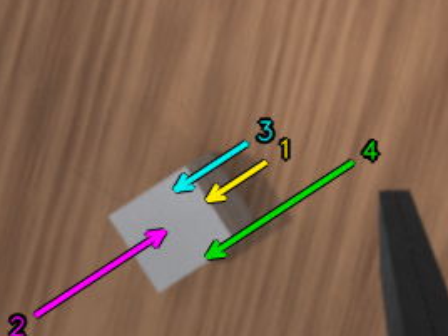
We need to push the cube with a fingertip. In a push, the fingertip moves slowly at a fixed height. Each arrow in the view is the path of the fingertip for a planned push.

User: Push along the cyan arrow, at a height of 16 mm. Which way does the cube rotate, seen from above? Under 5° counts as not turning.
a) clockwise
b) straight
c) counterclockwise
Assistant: c
